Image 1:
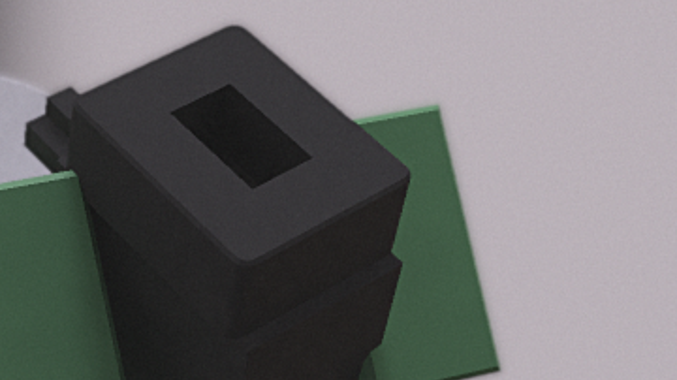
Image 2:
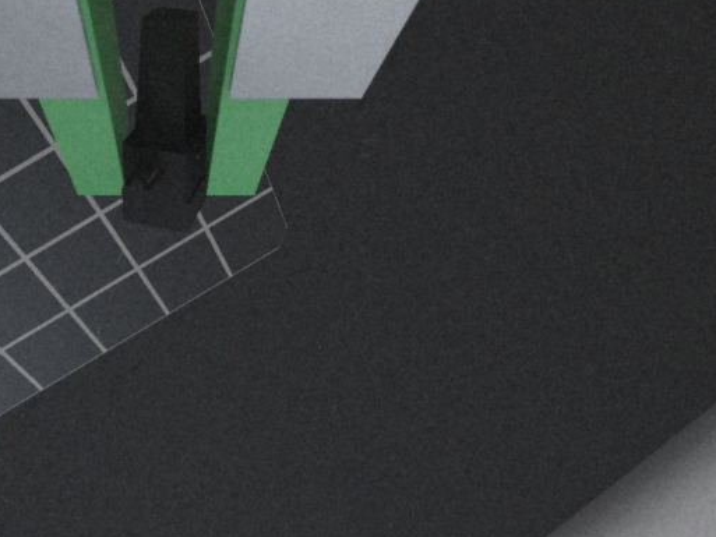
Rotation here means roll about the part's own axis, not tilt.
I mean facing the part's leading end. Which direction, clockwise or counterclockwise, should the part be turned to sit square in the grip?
Clockwise

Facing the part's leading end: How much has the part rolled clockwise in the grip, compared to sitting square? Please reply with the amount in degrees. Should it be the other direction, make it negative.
-18

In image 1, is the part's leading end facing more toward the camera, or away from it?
Toward

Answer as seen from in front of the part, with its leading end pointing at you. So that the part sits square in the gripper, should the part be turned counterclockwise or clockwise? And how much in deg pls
Clockwise, 18°
